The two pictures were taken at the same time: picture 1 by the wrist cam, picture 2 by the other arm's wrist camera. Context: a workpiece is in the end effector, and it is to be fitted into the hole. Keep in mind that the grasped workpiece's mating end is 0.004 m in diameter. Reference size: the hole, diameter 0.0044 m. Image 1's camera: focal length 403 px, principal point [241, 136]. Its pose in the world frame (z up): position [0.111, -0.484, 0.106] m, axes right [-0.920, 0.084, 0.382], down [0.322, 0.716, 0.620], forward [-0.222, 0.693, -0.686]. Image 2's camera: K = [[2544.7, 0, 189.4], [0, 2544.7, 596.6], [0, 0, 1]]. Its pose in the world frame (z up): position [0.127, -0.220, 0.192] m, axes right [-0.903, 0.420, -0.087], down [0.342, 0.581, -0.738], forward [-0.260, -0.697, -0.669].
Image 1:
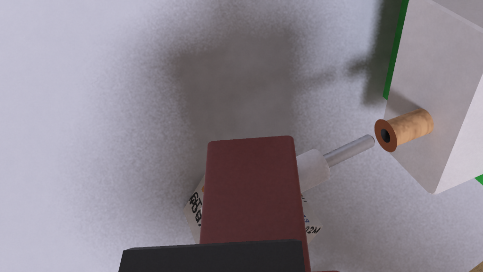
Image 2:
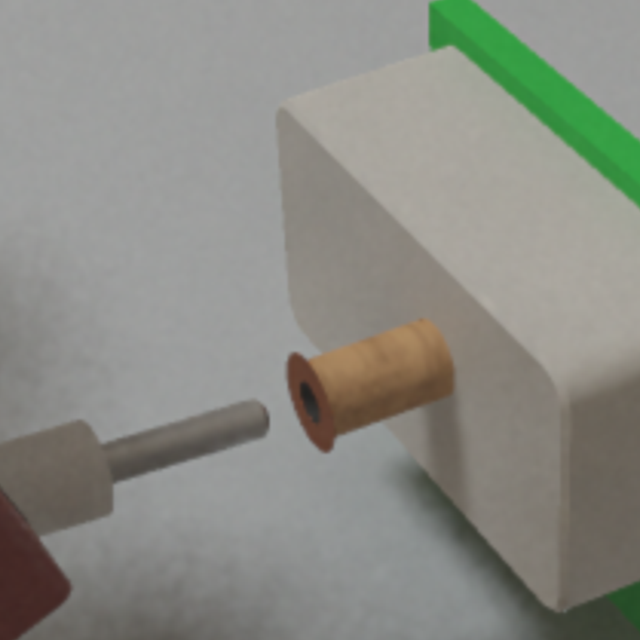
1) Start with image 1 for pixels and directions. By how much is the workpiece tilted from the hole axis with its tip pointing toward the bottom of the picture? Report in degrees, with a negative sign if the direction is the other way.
-4
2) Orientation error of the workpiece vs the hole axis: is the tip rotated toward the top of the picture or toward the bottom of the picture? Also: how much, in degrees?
up, 4°
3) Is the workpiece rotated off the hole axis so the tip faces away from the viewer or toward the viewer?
away
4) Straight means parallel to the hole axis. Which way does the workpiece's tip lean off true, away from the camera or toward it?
Away
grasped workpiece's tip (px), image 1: [371, 139]
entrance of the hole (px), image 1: [385, 135]
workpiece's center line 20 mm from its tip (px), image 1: [314, 167]
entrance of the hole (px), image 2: [310, 402]
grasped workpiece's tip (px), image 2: [263, 416]
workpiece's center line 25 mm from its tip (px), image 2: [24, 488]
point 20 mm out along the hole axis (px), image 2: [122, 470]
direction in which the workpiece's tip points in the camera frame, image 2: [0.90, -0.29, 0.32]
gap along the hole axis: 4.8 mm
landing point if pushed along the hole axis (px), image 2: [308, 400]
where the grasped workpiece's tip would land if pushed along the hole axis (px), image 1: [385, 134]
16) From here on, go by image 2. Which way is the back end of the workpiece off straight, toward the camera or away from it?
Toward the camera, by 3°.
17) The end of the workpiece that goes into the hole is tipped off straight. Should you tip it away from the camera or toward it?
toward
